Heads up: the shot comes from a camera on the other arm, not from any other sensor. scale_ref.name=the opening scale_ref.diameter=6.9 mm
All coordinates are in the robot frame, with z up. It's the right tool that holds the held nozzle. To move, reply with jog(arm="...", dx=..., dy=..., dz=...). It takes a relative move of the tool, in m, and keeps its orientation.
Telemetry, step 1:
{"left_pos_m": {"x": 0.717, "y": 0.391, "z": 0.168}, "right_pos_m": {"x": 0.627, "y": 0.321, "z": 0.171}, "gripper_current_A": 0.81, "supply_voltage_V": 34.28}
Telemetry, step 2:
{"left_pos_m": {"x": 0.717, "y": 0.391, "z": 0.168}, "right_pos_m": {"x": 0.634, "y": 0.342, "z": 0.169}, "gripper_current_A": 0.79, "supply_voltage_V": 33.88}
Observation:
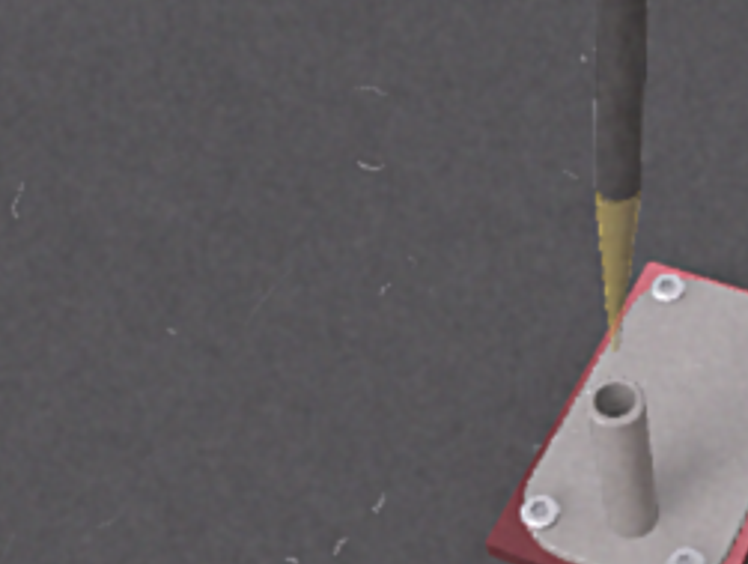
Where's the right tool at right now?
{"x": 0.634, "y": 0.342, "z": 0.169}
